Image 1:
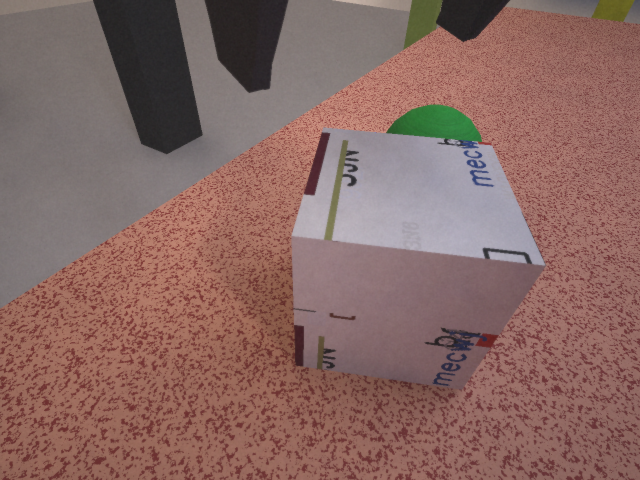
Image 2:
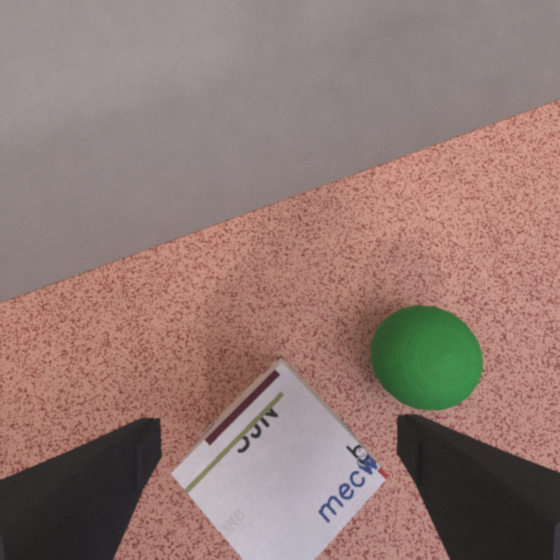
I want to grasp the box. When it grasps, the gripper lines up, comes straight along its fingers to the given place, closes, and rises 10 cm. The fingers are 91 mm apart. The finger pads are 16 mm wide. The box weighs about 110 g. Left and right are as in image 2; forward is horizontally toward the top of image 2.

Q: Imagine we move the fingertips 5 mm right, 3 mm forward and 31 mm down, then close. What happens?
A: The fingers miss it, and close on air.

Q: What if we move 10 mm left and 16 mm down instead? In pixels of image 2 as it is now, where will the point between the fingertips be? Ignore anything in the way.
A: (256, 424)

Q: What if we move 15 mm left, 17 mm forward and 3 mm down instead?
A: (241, 387)

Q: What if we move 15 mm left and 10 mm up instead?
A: (238, 443)

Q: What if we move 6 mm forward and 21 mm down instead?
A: (279, 407)

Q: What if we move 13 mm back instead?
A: (279, 471)

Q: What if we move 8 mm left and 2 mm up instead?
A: (258, 437)

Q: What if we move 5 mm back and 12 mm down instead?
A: (279, 439)

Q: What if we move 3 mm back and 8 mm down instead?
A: (279, 438)
